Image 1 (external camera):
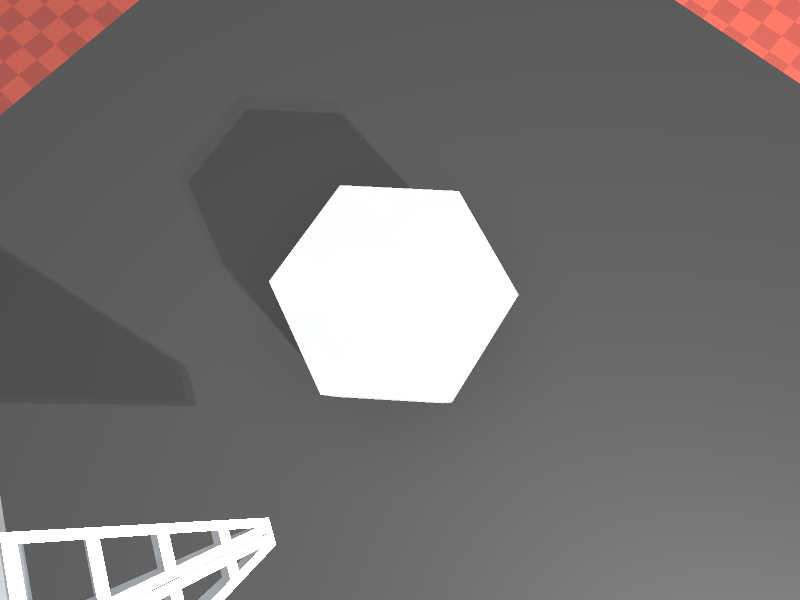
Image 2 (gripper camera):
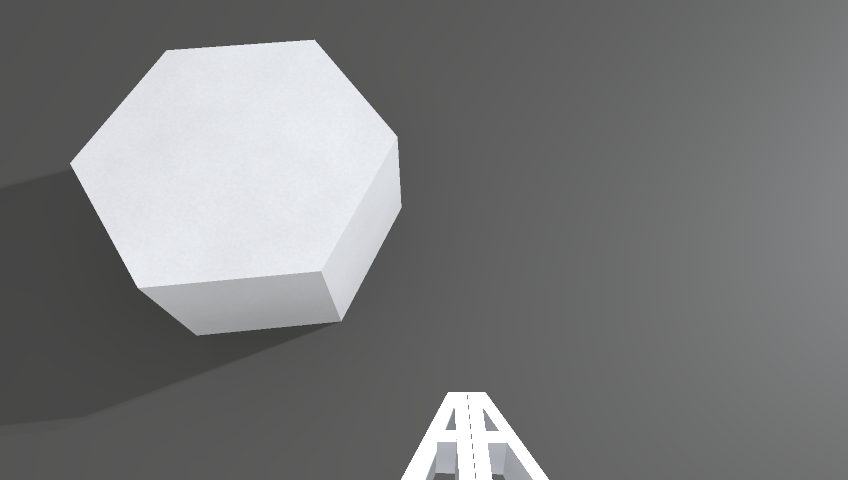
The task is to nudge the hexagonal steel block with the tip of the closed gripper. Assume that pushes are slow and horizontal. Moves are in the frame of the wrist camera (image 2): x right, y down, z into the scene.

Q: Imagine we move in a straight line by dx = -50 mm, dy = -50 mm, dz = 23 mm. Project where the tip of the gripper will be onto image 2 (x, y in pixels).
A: [268, 187]

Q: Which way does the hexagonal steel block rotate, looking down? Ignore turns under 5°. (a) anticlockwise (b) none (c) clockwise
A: b
